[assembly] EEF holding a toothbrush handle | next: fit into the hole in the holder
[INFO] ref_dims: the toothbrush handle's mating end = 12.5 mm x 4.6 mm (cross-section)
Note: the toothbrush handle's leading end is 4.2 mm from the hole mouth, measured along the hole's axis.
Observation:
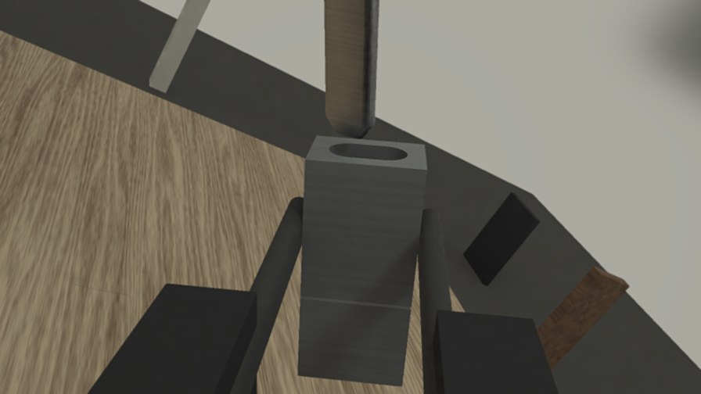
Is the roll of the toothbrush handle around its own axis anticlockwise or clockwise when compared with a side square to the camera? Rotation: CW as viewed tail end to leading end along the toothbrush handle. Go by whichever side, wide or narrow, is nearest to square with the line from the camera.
clockwise

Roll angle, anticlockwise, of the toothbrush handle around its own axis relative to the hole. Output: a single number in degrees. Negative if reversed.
-24

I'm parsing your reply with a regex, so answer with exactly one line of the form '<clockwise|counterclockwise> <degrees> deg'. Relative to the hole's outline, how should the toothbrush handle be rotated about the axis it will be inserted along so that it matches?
counterclockwise 24 deg

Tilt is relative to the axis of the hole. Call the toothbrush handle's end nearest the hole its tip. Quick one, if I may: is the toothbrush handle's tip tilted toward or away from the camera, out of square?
Away

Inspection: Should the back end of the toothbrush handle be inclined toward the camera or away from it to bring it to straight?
The back end should be inclined 12° away from the camera.

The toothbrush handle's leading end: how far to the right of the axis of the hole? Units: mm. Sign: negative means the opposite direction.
-4.7

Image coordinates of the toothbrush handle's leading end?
[349, 133]

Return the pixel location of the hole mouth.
[368, 151]

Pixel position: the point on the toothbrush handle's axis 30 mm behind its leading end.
[351, 7]

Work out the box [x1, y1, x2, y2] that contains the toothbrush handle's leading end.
[335, 128, 364, 139]

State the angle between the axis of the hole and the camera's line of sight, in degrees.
72°

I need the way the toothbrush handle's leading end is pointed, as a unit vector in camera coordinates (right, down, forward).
[-0.01, 0.83, 0.56]

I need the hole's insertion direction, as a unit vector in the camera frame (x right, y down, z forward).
[-0.06, 0.93, 0.37]

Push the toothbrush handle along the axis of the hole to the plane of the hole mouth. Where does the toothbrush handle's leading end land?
[348, 150]

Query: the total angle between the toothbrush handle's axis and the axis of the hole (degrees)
13°
